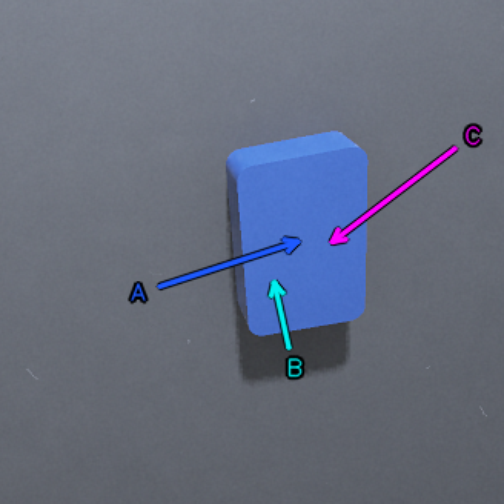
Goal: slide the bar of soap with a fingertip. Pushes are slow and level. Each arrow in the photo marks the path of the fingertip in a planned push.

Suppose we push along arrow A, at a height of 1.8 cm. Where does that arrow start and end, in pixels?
From [159, 286] to [297, 241]

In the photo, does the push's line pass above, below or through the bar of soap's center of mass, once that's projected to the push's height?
Through it

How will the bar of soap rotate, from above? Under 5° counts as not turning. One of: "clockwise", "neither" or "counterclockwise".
neither
